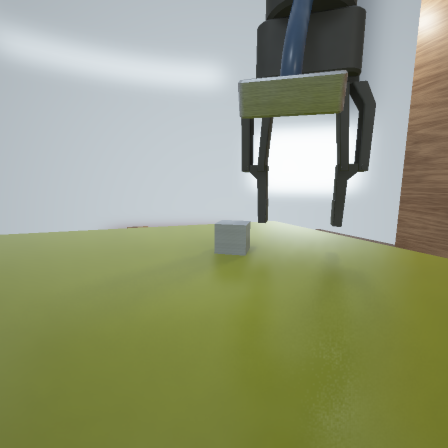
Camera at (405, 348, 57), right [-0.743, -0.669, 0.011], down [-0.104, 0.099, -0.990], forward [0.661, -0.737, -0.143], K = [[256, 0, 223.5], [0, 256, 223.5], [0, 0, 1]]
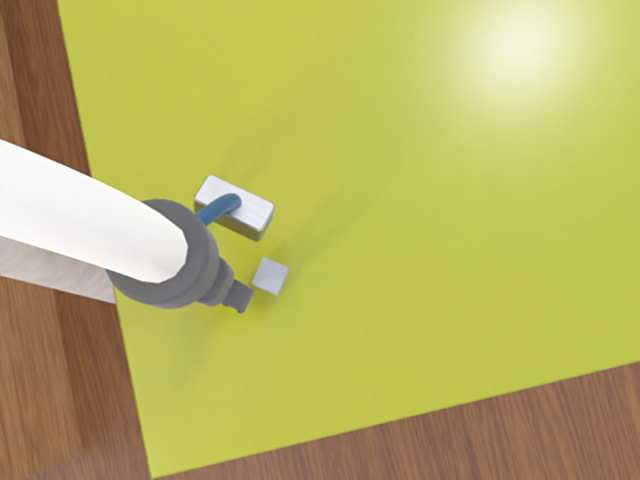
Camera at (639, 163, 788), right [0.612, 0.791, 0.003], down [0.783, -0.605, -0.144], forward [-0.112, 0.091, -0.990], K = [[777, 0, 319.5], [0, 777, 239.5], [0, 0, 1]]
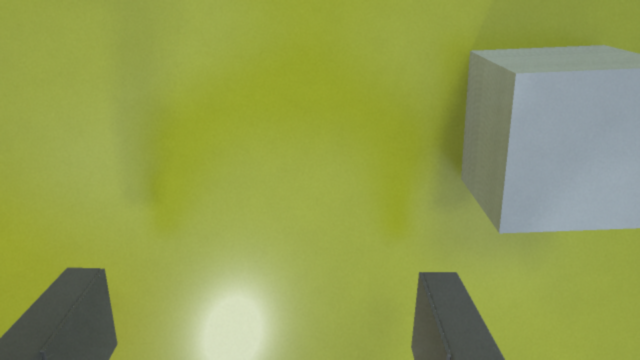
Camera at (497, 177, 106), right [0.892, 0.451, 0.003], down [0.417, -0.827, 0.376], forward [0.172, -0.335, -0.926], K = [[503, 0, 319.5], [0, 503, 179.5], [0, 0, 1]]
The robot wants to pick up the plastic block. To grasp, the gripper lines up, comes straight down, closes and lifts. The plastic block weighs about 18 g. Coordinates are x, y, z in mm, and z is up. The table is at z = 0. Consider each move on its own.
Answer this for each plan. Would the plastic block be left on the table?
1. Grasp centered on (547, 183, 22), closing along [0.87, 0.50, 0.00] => No
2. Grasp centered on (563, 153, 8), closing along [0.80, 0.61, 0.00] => Yes
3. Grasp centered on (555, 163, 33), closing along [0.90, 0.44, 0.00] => Yes
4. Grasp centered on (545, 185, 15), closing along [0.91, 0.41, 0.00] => No
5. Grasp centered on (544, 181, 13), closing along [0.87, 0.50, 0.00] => No
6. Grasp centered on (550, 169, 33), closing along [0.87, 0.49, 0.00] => Yes
